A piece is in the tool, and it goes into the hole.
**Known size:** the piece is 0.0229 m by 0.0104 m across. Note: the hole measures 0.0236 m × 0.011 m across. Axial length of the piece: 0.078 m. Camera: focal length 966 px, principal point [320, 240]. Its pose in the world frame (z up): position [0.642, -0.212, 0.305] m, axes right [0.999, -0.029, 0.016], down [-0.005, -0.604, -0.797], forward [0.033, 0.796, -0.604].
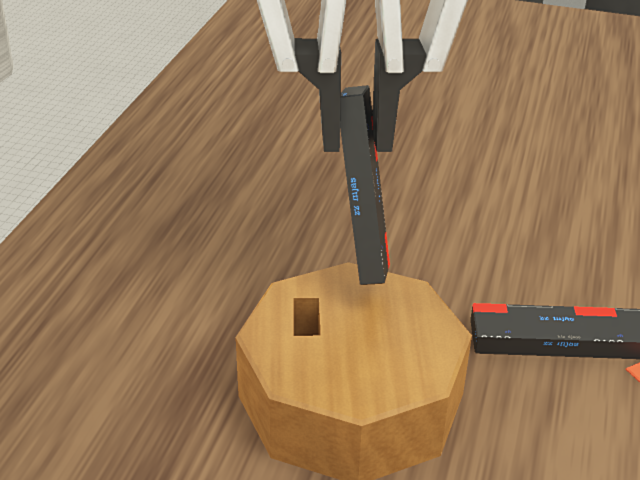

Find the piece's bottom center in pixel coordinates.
[375, 275]
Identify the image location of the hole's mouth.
[306, 316]
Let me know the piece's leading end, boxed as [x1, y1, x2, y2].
[361, 265, 388, 285]
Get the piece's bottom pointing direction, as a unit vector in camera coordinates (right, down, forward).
[0.13, 0.95, 0.29]
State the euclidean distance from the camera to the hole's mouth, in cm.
40.5 cm
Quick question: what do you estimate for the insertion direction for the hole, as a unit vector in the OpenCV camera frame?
[-0.02, 0.80, 0.60]
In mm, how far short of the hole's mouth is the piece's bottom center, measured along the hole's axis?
12 mm
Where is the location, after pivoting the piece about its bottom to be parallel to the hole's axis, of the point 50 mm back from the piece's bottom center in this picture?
[381, 175]
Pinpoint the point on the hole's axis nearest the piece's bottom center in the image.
[306, 293]
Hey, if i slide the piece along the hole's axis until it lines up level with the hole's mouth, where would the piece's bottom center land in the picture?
[373, 297]
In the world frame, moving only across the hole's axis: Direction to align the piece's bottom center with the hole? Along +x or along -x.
-x
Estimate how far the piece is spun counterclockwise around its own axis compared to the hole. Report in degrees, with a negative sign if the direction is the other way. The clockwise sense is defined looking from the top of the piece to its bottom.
-10
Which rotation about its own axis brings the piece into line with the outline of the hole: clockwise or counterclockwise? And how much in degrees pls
Counterclockwise, 10°
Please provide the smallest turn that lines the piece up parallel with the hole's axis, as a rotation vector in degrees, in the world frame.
[20, 8, 0]
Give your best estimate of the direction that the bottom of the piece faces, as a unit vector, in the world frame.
[0.13, -0.35, -0.93]
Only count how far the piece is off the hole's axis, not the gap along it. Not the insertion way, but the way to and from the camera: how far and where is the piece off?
14 mm too far from the camera
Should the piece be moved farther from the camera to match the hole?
No
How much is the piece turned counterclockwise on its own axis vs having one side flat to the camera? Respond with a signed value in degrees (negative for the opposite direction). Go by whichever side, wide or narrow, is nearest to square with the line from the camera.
-8
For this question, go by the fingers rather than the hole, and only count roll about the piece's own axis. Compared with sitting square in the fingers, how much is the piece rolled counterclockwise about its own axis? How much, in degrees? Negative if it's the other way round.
-11
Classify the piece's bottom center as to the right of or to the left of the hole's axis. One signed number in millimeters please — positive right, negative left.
28
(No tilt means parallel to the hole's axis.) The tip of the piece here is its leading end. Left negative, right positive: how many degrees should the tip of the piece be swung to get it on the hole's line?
-9°
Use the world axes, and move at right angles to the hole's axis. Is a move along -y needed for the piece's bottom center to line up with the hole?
Yes
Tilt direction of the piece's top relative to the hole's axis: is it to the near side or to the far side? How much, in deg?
Far side, 20°
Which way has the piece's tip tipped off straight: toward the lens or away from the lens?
Toward the lens, by 20°.
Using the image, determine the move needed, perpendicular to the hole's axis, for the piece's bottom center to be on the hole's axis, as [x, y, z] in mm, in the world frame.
[-29.0, -11.7, 0.0]
